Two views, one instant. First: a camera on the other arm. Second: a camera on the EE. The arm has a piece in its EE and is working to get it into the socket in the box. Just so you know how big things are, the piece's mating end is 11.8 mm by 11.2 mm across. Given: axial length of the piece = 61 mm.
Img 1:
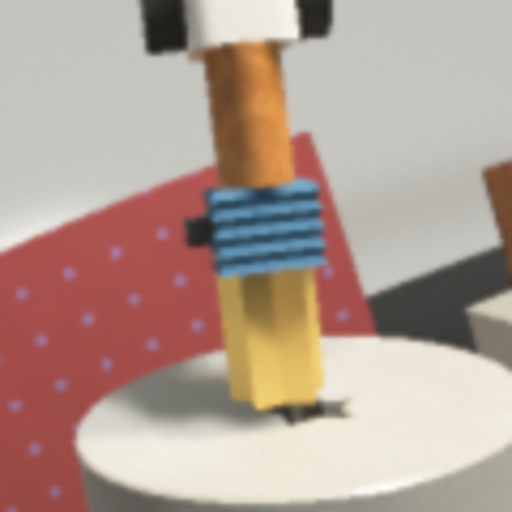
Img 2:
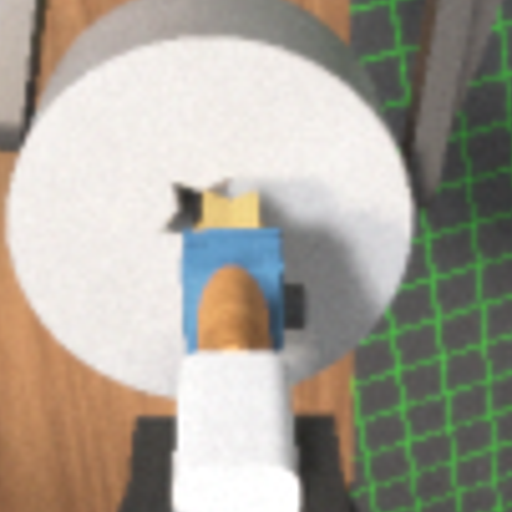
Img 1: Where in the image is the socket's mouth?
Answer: [310, 407]

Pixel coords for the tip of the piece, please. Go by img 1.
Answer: [280, 397]

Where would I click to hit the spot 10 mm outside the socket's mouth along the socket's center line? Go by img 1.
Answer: [303, 330]

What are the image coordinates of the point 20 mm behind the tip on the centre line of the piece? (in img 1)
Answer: [262, 236]

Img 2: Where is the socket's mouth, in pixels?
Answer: [204, 216]

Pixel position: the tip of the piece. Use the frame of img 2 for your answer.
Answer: [230, 220]

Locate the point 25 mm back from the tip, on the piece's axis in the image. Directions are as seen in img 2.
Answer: [233, 322]

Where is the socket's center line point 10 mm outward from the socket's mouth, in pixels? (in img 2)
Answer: [204, 248]

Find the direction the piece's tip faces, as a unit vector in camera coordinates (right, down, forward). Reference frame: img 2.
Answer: [0.02, -0.69, 0.73]

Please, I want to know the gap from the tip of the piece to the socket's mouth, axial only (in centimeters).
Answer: 0.19

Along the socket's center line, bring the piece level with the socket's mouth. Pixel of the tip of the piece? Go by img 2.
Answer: [230, 214]

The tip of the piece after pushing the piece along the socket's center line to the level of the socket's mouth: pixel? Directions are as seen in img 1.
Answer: [282, 411]

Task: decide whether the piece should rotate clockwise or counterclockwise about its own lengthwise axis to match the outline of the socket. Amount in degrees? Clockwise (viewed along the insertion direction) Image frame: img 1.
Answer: 2° counterclockwise

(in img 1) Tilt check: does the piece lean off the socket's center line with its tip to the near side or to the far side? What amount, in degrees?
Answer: 5° to the near side

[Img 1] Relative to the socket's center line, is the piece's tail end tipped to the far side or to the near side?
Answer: far side

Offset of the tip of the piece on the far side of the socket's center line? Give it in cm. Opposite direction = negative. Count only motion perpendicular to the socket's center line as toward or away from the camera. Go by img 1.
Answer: -0.08

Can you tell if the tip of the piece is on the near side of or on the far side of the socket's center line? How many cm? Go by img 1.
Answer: 0.08 cm to the near side

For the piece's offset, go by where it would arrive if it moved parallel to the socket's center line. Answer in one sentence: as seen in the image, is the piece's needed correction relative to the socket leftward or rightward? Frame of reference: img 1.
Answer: Its needed correction is rightward.

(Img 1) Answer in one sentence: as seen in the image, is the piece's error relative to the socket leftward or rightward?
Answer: Its error is leftward.

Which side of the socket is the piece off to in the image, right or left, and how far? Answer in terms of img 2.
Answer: Right, 3.6 mm

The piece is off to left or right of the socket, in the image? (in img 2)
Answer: Right
